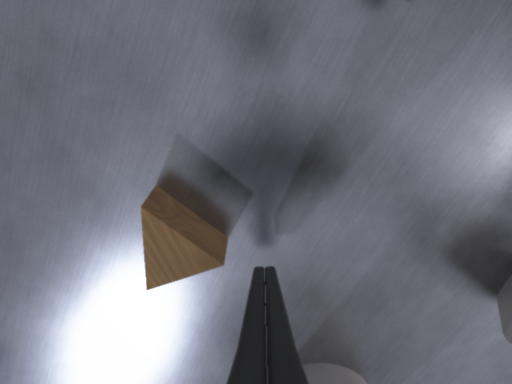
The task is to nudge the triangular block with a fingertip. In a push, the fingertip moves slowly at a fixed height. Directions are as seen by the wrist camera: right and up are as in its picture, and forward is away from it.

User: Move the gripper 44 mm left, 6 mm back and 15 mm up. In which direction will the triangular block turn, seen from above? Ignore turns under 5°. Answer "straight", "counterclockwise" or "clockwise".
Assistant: counterclockwise

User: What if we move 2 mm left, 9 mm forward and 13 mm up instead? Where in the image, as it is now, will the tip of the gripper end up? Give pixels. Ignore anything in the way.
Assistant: (260, 245)

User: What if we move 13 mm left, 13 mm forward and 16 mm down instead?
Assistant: (240, 299)
